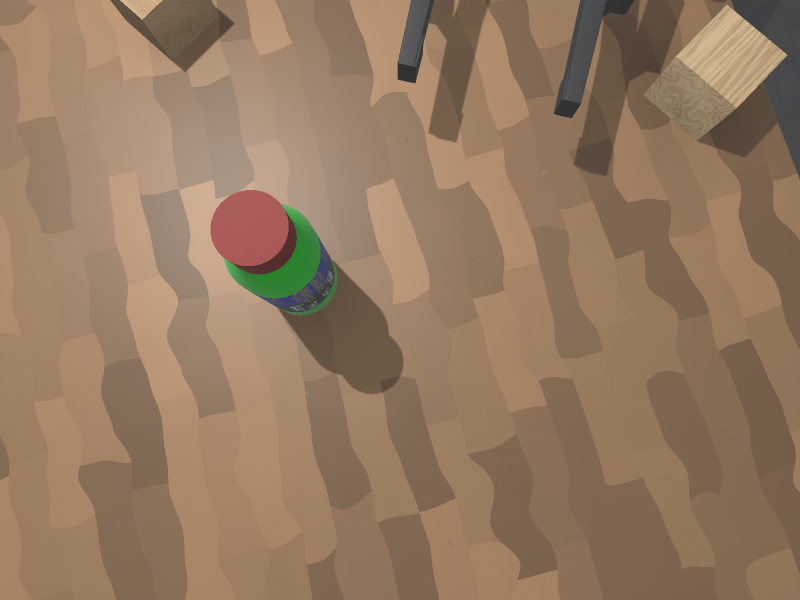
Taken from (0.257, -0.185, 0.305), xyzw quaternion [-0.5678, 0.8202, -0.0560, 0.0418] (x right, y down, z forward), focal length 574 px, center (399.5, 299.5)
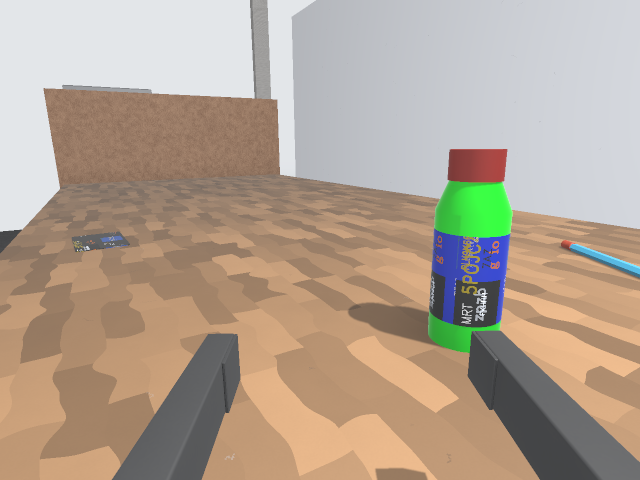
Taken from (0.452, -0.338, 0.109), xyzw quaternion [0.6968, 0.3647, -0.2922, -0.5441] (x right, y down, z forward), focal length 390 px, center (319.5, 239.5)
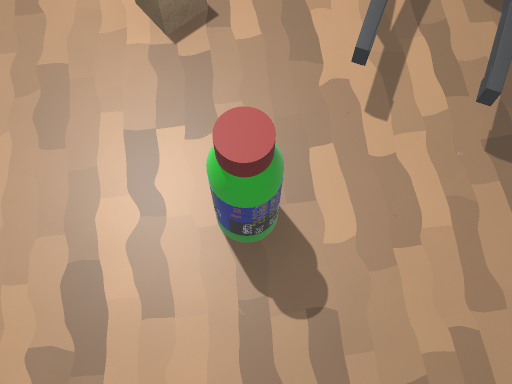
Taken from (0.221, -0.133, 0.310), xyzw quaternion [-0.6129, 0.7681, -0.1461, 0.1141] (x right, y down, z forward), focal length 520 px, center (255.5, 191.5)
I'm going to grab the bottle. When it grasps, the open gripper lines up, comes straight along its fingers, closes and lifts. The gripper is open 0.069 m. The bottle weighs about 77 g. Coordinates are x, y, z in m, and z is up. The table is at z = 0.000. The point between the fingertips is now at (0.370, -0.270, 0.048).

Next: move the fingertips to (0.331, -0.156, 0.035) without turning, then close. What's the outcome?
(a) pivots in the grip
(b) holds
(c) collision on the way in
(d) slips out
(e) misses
b
